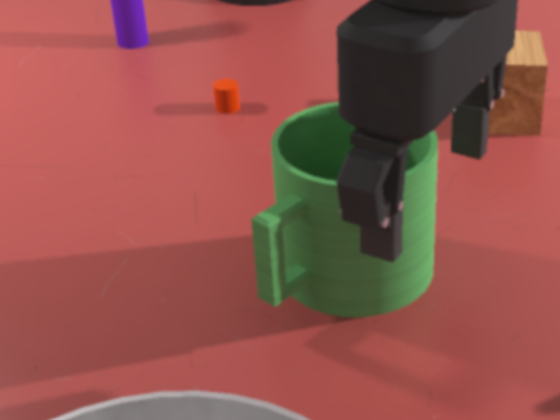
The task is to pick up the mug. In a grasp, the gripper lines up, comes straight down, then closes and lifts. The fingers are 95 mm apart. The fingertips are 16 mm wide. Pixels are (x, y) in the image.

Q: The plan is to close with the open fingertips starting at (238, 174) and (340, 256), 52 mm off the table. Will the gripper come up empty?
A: No.
